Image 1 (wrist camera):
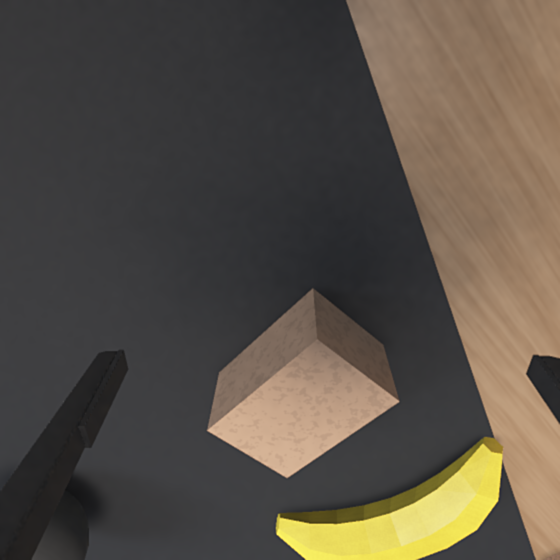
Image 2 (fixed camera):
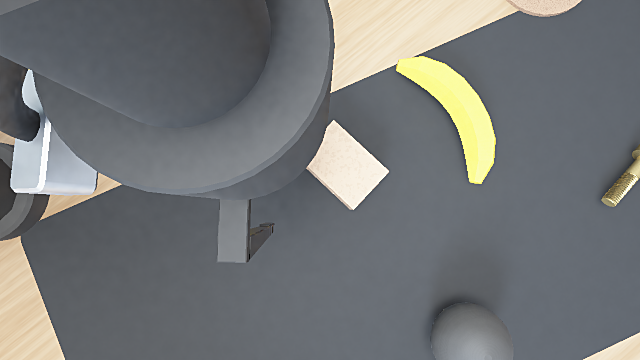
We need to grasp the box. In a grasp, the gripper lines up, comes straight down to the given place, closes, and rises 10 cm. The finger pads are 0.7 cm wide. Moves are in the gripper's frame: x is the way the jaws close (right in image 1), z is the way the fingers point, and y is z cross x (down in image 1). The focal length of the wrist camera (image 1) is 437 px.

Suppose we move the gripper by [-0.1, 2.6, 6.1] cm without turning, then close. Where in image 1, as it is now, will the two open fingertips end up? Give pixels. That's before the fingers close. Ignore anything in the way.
[183, 309] and [440, 311]

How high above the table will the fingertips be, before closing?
0.5 cm

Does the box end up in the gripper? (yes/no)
no

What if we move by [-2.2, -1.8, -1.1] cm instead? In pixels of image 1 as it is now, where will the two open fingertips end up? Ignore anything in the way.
[0, 328] and [475, 333]

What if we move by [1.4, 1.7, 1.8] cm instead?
[196, 364] and [531, 368]

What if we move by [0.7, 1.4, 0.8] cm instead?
[165, 375] and [525, 379]

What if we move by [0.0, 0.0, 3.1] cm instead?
[157, 296] and [483, 299]

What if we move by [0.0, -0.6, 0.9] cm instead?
[133, 320] and [519, 324]

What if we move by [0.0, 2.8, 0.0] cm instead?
[142, 429] and [501, 435]

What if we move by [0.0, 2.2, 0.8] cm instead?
[148, 395] and [495, 400]
